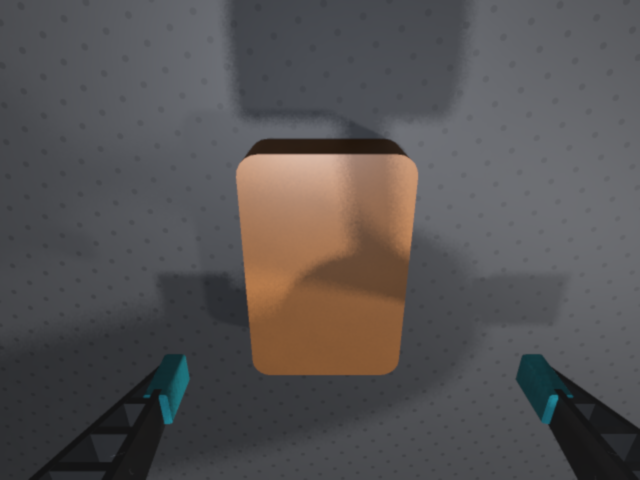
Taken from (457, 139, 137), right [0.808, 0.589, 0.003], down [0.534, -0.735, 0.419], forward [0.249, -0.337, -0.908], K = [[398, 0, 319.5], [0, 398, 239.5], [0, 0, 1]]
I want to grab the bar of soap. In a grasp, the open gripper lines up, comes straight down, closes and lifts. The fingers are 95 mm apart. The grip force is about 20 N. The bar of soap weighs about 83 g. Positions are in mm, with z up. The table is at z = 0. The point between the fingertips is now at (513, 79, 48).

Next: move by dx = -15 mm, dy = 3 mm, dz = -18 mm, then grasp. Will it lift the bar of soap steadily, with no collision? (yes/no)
no
